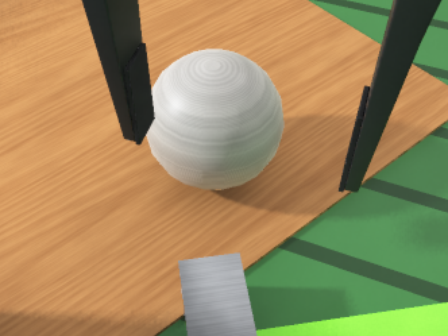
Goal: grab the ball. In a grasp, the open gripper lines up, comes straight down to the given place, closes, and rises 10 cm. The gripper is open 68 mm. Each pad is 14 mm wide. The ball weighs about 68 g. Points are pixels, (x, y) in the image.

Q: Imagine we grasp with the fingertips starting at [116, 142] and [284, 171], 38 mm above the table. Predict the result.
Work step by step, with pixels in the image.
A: Way in: clear.
The fingers overlap it by 12 mm from their tips.
They meet a corner or a slope.
That's too steep for friction to hold.
Answer: It slips out as the fingers close.
